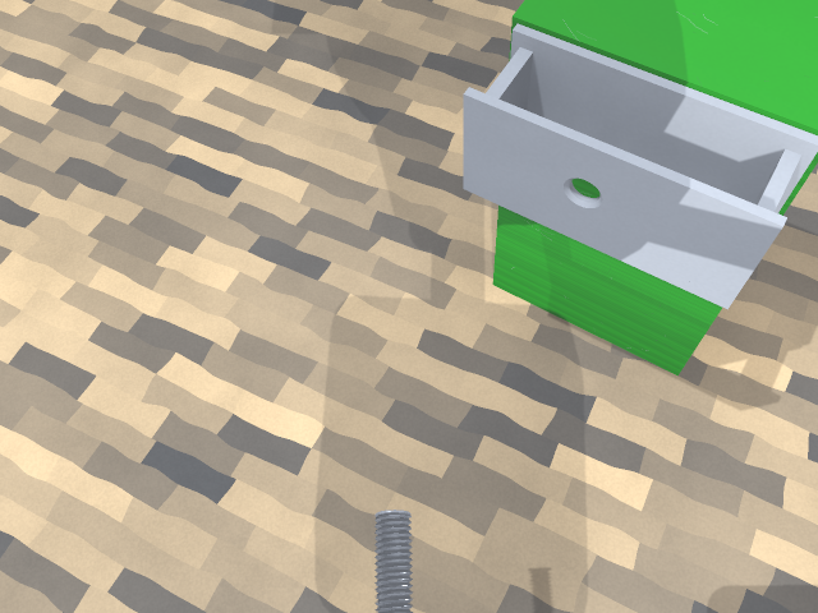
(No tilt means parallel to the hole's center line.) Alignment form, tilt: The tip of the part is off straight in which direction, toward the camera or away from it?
The tip is off straight by 6° away from the camera.
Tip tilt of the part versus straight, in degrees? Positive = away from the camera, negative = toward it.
+6°
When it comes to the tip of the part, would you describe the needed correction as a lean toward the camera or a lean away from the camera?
Toward
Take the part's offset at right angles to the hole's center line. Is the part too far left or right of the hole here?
right
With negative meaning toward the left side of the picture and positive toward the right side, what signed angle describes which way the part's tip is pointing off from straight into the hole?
-33°
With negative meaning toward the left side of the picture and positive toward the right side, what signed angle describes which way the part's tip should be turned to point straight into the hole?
+33°
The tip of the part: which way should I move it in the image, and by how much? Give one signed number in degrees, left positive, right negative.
-33°
